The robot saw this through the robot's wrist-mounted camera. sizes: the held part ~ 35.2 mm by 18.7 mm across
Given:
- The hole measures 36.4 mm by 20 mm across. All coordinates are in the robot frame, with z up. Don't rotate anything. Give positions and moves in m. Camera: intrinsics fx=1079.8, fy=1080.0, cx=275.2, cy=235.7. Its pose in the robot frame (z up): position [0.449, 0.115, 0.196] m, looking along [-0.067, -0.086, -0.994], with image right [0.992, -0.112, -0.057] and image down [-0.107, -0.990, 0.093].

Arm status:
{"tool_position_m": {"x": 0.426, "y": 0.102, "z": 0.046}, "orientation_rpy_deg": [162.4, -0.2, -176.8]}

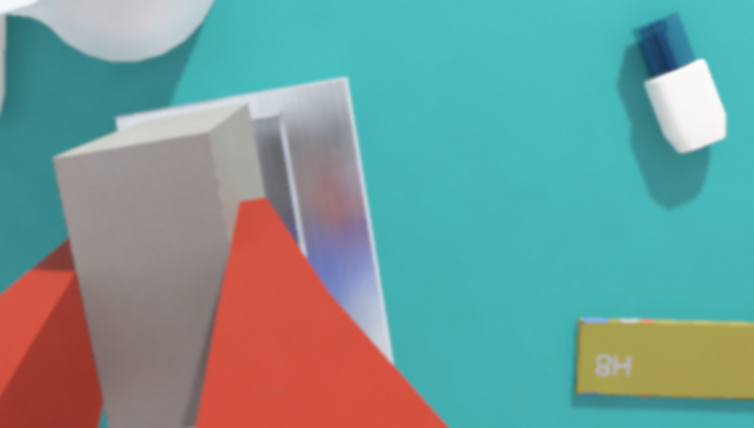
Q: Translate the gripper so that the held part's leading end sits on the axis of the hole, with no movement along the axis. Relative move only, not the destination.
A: {"x": 0.000, "y": -0.002, "z": 0.000}
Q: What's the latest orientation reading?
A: [162.4, -0.2, -176.8]
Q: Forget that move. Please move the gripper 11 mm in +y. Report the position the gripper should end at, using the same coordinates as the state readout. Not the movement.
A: {"x": 0.426, "y": 0.113, "z": 0.046}
